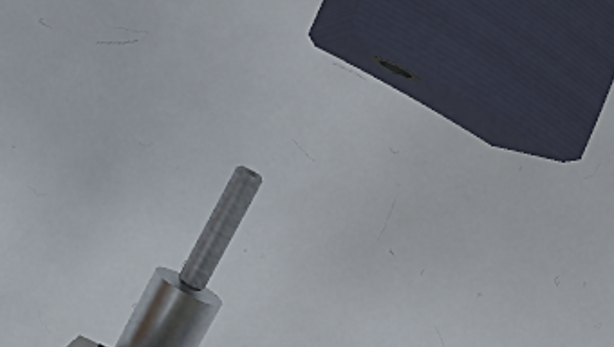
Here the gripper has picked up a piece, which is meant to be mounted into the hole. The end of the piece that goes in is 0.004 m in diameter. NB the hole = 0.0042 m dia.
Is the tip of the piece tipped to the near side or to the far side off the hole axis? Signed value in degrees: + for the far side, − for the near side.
2
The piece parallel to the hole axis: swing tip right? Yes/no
no
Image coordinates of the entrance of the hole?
x=395, y=68
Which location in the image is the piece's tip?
x=251, y=170
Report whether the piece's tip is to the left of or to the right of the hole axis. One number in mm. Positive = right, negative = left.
-10.8
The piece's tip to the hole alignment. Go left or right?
right
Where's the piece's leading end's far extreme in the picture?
x=252, y=170
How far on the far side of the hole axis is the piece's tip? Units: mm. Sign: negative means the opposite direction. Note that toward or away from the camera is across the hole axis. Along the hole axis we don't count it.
12.6
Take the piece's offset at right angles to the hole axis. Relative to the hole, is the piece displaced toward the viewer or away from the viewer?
Away from the viewer
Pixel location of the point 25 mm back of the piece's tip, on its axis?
x=166, y=328
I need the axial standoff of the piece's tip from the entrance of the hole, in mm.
18.6 mm
